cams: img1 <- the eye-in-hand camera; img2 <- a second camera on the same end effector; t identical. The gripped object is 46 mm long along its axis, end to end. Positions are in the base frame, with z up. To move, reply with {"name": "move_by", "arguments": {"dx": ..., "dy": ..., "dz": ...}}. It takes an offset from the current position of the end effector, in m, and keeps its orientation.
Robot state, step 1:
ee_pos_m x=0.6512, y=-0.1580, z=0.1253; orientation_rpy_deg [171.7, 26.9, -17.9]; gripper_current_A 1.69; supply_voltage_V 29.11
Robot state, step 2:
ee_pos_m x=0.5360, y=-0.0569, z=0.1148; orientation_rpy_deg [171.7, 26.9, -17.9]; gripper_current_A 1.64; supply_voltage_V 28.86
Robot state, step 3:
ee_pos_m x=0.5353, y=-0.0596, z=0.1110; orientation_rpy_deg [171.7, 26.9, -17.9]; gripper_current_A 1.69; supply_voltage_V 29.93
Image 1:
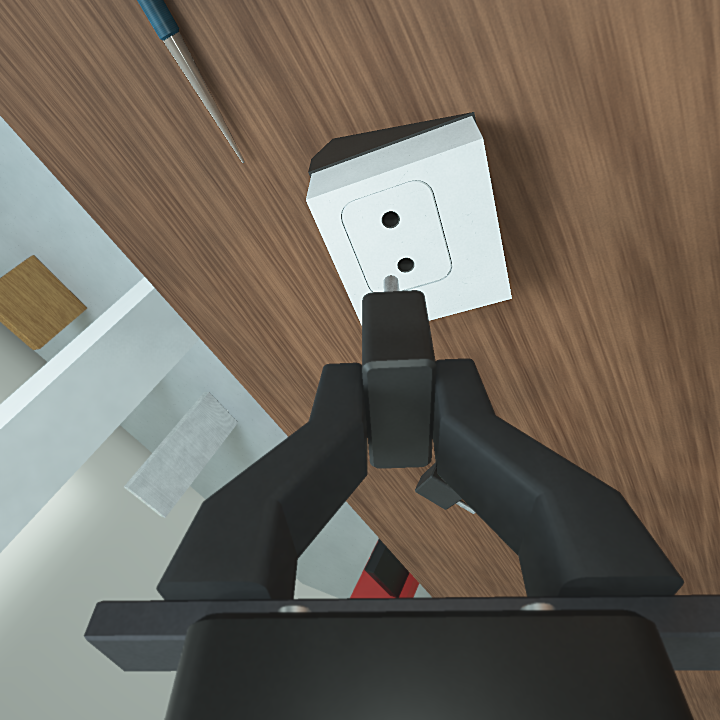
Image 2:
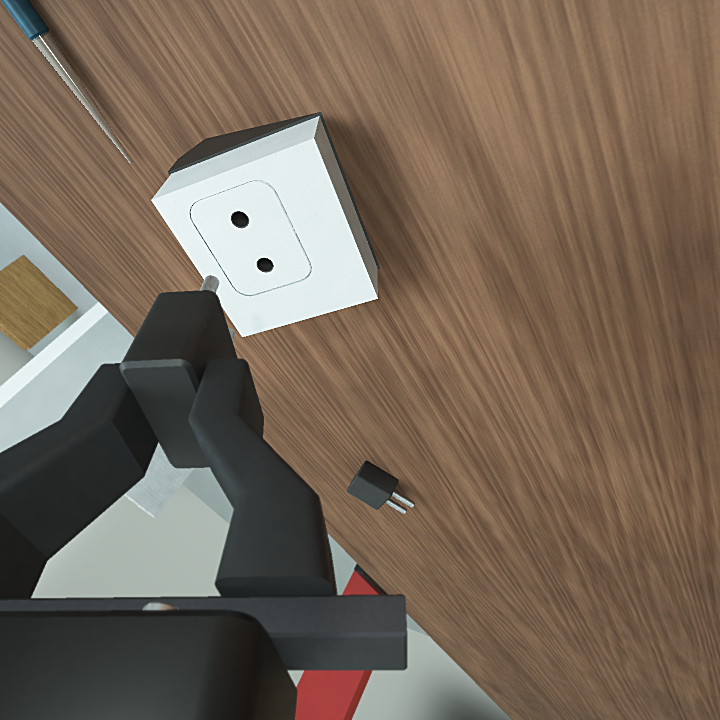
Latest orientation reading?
[171.7, 26.9, -17.9]
